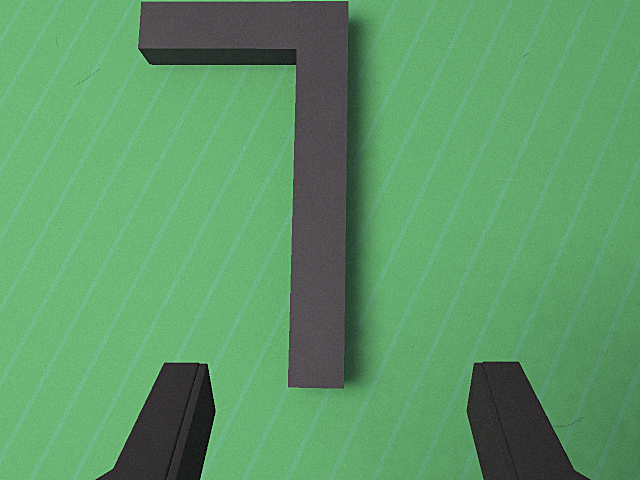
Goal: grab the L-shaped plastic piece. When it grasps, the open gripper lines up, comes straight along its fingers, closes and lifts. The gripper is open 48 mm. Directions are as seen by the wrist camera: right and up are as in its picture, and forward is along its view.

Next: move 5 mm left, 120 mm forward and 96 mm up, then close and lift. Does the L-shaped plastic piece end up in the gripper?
No
